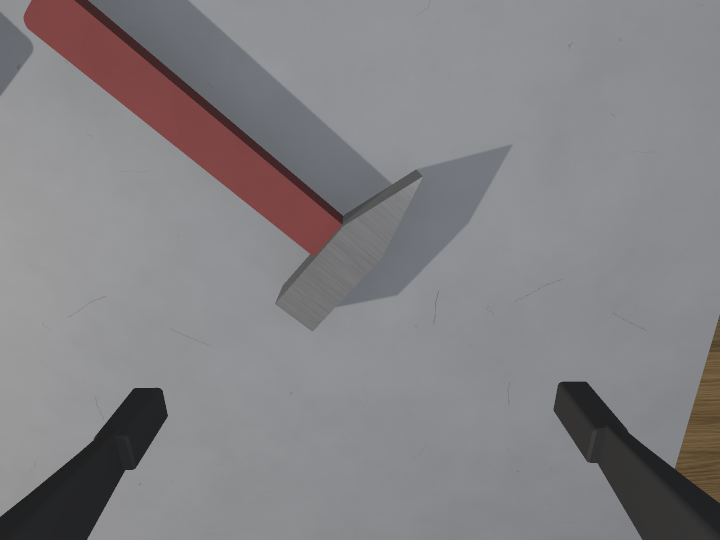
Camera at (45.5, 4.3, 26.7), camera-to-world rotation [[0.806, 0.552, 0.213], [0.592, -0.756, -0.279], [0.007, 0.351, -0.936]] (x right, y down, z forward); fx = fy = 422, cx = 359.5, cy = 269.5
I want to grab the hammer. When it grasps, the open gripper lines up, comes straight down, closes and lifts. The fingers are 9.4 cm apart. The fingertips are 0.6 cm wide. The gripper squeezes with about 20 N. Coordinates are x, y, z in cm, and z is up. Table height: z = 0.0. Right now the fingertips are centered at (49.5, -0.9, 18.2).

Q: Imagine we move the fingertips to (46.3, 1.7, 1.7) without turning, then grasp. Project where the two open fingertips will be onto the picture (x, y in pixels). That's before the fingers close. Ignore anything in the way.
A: (258, 160) and (421, 158)

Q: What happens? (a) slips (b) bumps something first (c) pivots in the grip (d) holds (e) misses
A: b

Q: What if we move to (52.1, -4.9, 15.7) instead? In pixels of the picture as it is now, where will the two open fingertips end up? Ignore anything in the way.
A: (212, 470) and (489, 466)

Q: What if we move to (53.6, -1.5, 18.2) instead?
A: (294, 494) and (646, 489)

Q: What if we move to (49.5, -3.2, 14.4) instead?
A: (181, 376) and (455, 372)

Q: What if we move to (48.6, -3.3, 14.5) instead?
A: (155, 366) and (435, 362)

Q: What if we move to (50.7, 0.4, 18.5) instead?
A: (234, 398) and (636, 392)

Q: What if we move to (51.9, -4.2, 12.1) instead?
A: (245, 389) and (472, 385)
